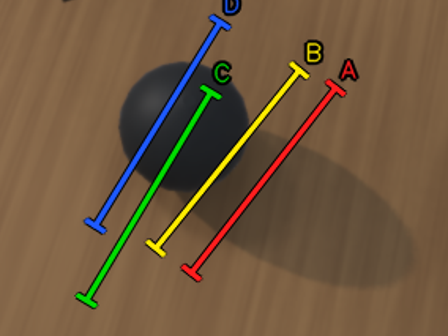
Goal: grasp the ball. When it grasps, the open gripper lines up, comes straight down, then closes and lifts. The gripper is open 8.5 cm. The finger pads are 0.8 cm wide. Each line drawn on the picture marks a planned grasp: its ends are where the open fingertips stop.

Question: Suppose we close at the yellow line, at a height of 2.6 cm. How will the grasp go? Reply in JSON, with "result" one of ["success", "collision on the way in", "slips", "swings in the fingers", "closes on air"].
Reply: {"result": "slips"}
